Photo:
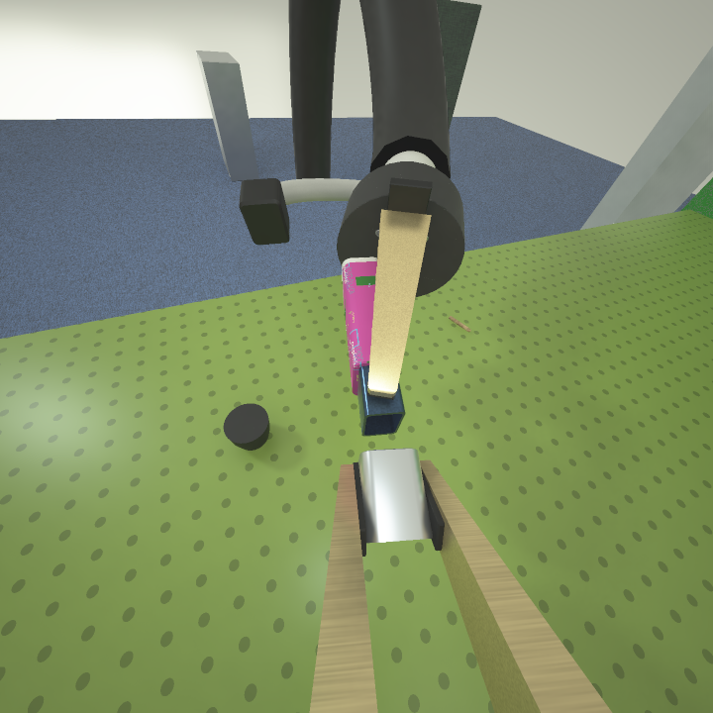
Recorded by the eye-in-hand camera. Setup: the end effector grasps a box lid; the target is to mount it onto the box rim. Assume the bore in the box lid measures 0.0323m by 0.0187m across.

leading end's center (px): [384, 459]
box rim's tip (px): [382, 425]
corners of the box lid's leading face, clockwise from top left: [360, 450], [420, 447], [402, 467], [356, 469]
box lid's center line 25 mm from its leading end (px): [391, 527]
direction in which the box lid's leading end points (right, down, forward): [-0.06, -0.84, 0.54]
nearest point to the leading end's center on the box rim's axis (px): [387, 460]
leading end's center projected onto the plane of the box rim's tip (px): [379, 424]
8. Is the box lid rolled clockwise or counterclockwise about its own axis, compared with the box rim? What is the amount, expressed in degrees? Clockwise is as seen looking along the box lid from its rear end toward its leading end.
clockwise, 1°
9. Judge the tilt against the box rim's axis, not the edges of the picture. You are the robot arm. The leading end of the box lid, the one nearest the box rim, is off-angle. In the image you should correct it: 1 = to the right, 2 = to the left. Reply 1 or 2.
2
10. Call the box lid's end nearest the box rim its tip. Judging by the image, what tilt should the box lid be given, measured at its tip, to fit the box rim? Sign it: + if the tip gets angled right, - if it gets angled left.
-2°
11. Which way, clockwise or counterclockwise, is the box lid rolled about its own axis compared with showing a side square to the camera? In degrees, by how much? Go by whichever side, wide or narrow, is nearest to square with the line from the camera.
clockwise, 9°
